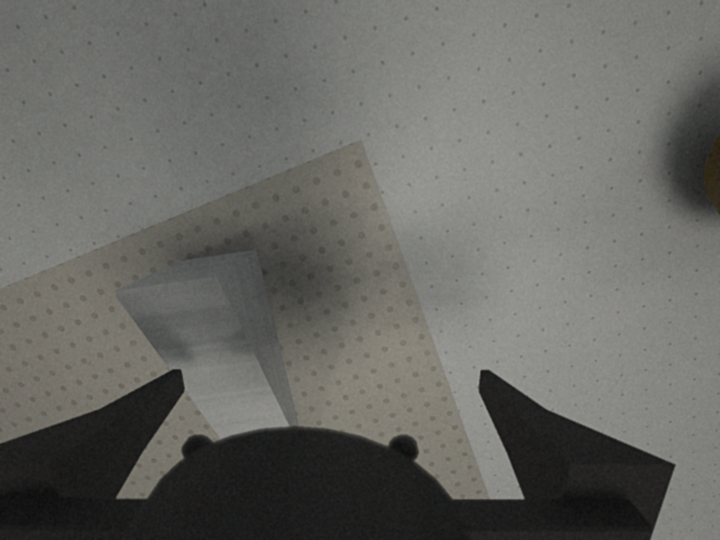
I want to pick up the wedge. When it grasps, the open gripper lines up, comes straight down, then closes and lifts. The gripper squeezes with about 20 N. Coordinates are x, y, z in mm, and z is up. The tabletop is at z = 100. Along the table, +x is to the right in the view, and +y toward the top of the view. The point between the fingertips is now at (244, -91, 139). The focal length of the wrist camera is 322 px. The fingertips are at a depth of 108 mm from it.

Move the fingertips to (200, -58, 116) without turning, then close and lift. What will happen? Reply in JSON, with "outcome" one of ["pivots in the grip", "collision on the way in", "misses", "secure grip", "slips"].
{"outcome": "secure grip"}

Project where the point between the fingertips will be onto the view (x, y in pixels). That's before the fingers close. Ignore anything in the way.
(218, 265)

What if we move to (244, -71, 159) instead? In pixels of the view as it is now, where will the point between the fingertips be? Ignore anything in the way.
(322, 355)

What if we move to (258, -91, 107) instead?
(371, 334)
